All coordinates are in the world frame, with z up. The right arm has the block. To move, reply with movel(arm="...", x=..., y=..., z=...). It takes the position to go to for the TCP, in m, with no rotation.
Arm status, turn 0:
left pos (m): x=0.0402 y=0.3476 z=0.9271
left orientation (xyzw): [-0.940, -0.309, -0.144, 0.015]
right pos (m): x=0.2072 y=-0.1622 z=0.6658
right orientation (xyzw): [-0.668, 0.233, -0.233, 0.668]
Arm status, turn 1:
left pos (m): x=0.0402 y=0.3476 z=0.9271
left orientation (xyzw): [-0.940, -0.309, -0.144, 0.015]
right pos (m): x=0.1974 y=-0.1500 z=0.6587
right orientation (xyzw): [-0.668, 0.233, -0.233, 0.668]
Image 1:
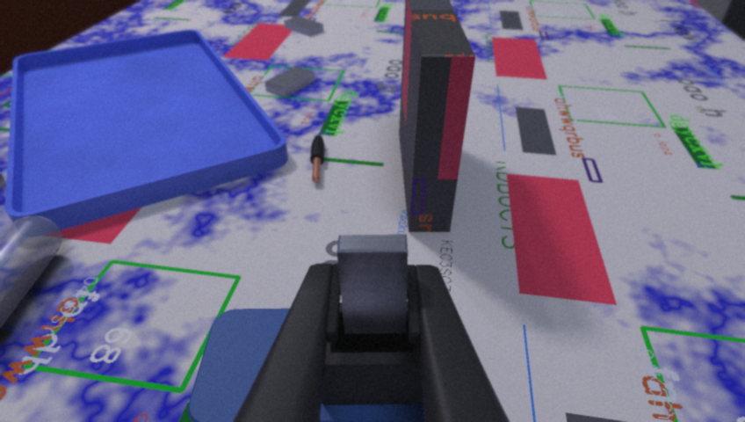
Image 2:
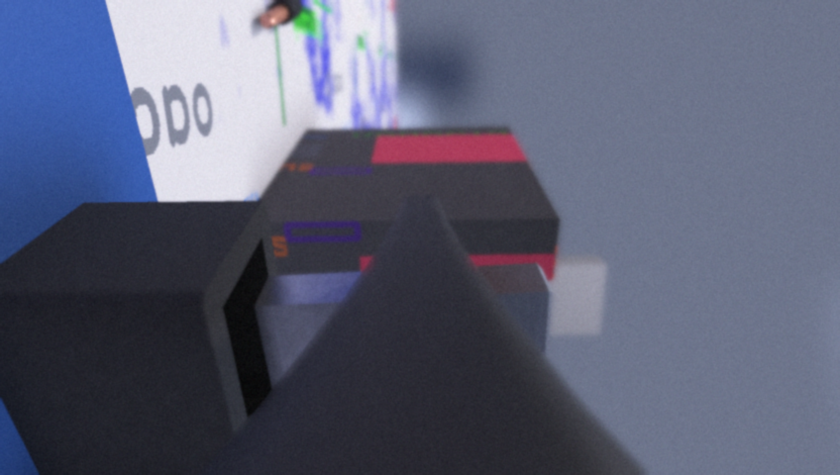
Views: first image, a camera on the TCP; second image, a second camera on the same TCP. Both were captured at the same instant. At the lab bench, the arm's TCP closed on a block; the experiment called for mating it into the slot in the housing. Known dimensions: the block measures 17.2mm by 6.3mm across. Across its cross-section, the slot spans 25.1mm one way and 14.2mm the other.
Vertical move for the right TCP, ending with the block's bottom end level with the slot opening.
movel(arm="right", x=0.1974, y=-0.1500, z=0.6582)
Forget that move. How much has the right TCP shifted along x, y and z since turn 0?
x=-0.0098 y=0.0122 z=-0.0071
